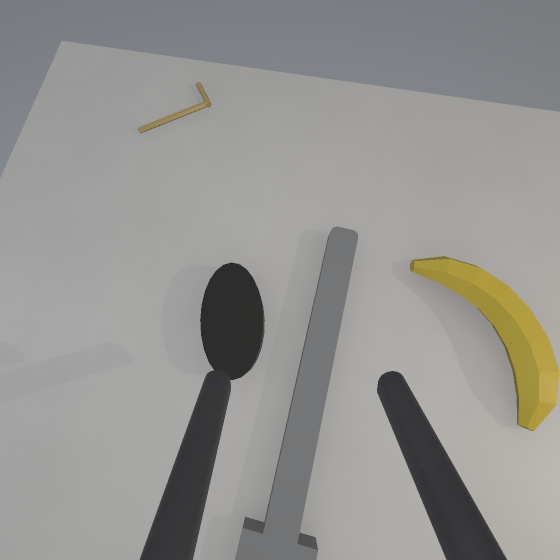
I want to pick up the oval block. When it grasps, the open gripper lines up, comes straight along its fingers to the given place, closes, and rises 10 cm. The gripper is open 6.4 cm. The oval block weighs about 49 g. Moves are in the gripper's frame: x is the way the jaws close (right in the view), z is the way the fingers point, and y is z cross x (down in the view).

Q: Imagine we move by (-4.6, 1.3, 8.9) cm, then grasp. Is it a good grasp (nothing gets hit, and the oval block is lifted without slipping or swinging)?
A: Yes

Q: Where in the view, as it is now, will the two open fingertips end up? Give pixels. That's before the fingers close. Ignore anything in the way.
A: (189, 312) and (276, 313)

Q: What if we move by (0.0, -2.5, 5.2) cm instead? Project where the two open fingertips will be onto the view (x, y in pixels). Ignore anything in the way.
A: (243, 285) and (355, 286)

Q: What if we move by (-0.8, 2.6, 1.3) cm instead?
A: (222, 405) and (346, 406)
